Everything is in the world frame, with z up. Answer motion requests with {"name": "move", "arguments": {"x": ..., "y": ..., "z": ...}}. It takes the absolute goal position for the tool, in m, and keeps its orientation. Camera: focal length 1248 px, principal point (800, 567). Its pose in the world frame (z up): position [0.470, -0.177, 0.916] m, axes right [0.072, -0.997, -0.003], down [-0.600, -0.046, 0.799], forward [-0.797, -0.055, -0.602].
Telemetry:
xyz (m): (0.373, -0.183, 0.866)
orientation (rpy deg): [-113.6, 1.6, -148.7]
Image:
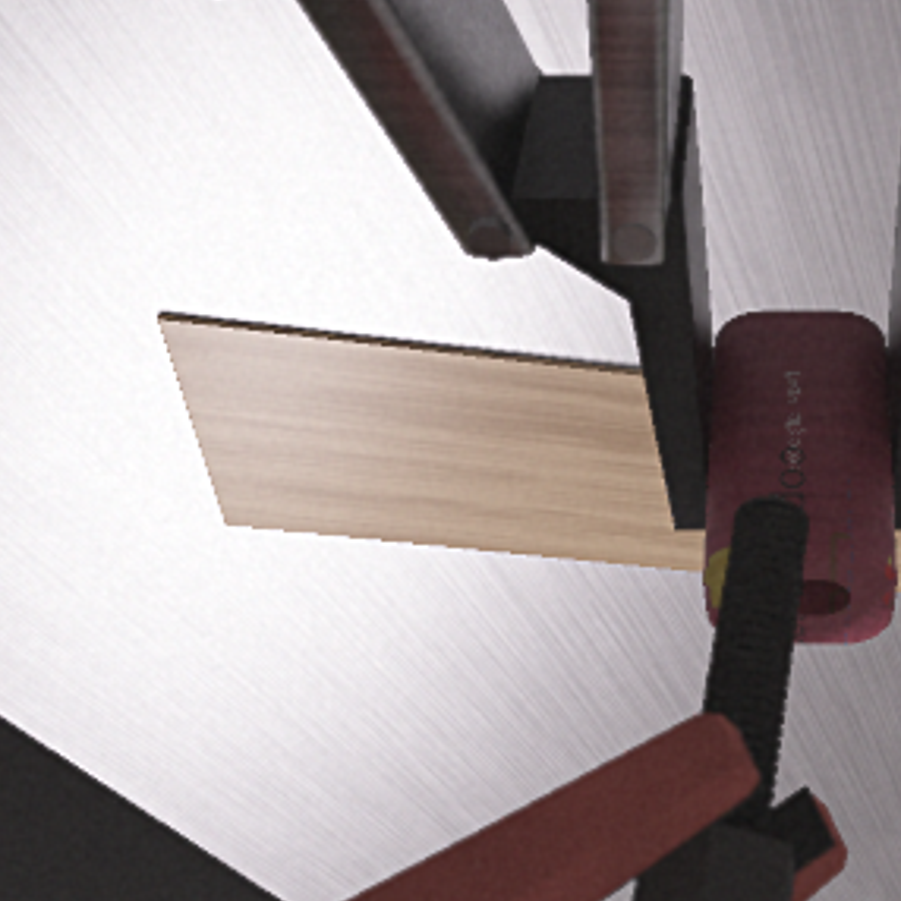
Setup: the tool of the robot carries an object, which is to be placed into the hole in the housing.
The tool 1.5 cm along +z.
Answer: {"name": "move", "arguments": {"x": 0.373, "y": -0.183, "z": 0.881}}
